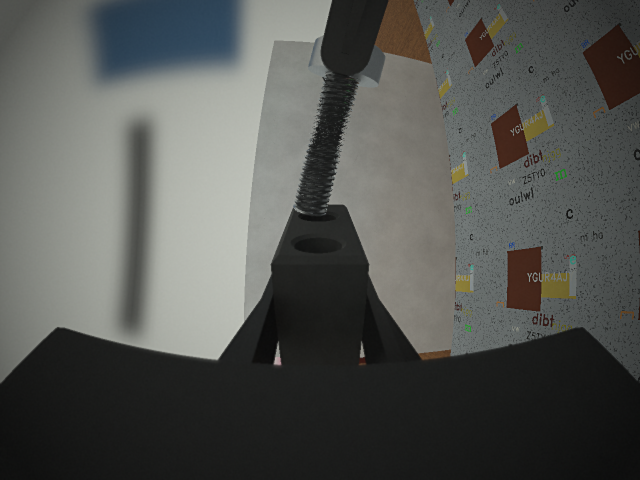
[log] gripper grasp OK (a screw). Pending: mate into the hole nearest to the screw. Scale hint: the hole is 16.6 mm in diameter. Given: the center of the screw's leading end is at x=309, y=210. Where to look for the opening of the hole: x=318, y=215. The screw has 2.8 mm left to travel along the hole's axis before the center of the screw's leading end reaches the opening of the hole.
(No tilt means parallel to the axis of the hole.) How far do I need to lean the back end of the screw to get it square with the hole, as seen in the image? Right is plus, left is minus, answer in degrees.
-14°
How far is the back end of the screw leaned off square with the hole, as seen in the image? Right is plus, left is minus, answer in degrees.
14°
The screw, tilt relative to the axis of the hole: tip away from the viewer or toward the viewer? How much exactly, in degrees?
Away, 4 degrees
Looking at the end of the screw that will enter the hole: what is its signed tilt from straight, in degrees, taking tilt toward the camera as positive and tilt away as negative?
-4°
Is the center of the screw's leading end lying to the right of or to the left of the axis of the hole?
Left
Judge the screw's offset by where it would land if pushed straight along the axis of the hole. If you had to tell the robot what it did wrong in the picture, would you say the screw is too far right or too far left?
I'd say it's too far left.
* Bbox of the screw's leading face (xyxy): [293, 205, 324, 216]
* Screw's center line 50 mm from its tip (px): x=336, y=101
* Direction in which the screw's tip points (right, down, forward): [-0.23, 0.89, 0.39]
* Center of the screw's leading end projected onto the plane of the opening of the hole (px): x=309, y=216
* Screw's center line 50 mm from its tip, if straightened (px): x=308, y=99
